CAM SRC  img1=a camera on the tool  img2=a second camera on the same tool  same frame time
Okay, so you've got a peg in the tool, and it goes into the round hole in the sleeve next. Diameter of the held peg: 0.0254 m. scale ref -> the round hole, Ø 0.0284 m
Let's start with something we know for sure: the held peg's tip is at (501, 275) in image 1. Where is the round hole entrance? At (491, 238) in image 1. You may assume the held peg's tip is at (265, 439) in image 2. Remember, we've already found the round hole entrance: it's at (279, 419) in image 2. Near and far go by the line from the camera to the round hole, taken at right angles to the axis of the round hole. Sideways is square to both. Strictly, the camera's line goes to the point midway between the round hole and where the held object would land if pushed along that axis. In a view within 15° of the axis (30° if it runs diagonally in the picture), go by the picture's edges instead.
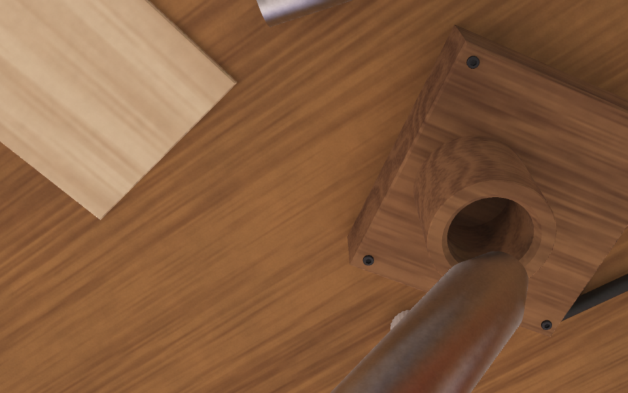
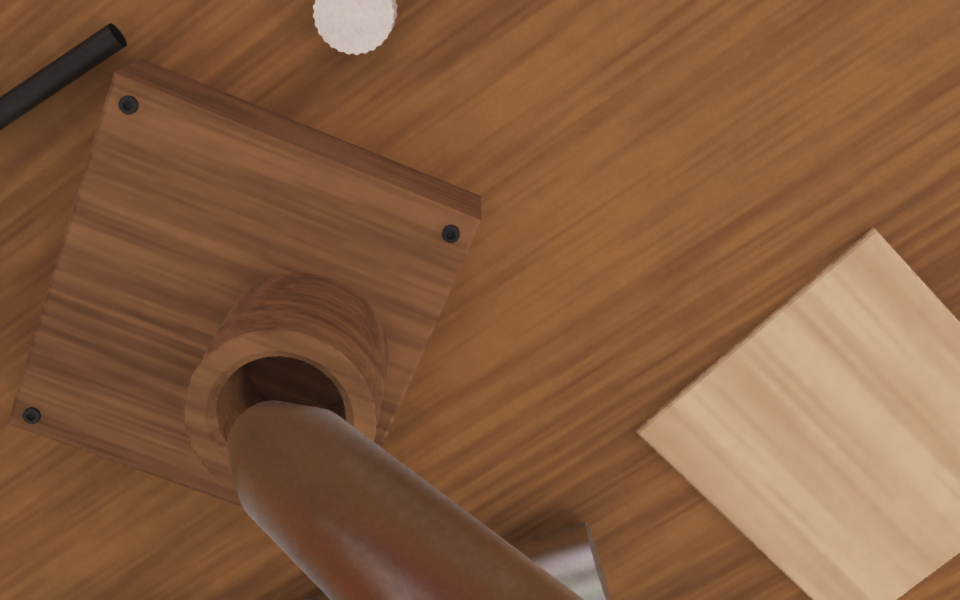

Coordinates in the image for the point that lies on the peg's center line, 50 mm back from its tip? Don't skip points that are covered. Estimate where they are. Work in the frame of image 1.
(427, 364)
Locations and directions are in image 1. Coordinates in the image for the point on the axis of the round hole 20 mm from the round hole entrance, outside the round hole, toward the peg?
(506, 272)
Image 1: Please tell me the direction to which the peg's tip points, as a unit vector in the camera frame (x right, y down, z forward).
[0.57, -0.38, 0.73]
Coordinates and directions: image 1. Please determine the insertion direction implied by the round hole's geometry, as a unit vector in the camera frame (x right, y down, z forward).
[0.00, -0.45, 0.89]
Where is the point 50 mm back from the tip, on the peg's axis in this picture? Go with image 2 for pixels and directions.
(391, 550)
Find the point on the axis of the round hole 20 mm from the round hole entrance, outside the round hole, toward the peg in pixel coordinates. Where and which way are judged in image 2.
(263, 464)
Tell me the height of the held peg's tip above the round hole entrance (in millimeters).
16 mm
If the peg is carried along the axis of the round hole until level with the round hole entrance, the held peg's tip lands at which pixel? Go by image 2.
(279, 404)
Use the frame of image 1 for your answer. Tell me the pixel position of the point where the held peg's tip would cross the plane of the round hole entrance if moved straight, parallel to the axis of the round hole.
(490, 248)
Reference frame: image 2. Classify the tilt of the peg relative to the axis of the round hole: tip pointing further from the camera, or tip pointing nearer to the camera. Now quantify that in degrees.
further, 15 degrees
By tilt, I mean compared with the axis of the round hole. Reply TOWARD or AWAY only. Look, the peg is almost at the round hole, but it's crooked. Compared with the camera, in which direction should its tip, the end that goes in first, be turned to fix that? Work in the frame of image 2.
TOWARD
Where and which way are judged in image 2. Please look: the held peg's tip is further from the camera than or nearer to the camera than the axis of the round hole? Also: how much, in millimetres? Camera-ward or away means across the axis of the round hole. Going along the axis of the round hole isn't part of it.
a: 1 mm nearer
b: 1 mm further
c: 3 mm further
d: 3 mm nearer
d
